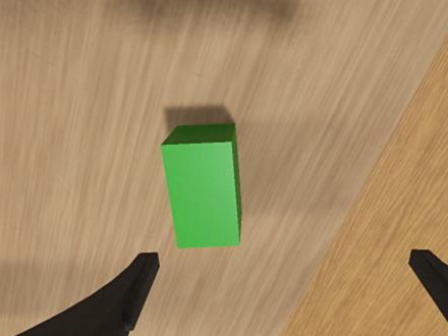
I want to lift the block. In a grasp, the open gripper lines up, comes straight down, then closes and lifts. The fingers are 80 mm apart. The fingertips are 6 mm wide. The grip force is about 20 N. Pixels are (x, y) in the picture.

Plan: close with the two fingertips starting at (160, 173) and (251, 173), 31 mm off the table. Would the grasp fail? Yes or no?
No
